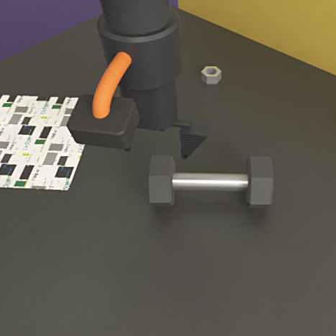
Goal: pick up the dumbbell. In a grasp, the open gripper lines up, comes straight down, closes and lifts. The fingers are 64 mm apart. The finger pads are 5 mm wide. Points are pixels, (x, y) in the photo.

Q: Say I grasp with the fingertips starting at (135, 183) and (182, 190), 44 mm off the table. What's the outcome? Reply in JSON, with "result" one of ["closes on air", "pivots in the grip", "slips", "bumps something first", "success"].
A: {"result": "slips"}
